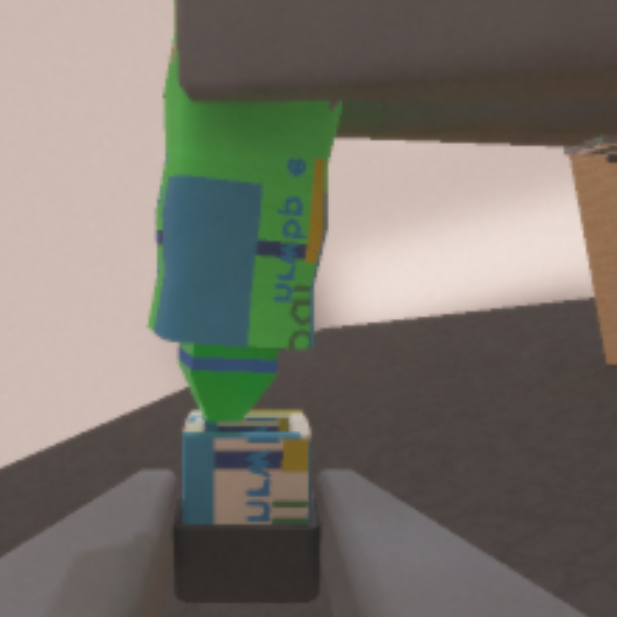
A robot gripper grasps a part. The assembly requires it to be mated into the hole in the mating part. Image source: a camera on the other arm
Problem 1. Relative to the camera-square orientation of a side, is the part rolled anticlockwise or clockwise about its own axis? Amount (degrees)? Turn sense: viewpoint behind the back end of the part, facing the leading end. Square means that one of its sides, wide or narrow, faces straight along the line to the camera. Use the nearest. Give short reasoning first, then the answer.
Across its leading end, its midline runs from [204, 418] to [237, 418]
Square to the camera, that would run from [204, 416] to [238, 420]
So it's rolled about 17° anticlockwise
Answer: 17° anticlockwise

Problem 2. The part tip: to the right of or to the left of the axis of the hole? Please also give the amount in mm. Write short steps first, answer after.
Leading end at [221, 418], hole at [246, 422]
Gap along the axis ≈ 1.2 mm
Pushed straight in, it lands at [221, 426]
Its miss has a component of 25.4 px to the left
Scale that way ≈ 6.99 px/mm
Offset = 25.4 / 6.99 = 3.6 mm
Answer: 3.6 mm left

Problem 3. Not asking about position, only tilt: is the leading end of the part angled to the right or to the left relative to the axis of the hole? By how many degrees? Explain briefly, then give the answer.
Leading end at [221, 418]
30 mm back along its center line: [241, 200]
If it were straight, that would be at [219, 198]
The difference has a component of 22.0 px to the right
At about 7.57 px/mm, that's 22.0 / 7.57 = 2.9 mm
Its back end leans asin(2.9 / 30) = 6° that way, so its leading end points to the left
Answer: 6° left

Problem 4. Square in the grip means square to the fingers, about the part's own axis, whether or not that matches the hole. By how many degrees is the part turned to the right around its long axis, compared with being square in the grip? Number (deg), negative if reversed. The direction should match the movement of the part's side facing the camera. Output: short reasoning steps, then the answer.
Across its leading end, its midline runs from [204, 418] to [237, 418]
Square in the fingers, that would run from [204, 416] to [238, 420]
So it's rolled about 24° to the right
Answer: +24

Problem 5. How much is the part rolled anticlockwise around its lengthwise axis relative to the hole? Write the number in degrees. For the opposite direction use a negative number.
+18
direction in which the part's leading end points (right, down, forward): [-0.10, 0.97, 0.21]
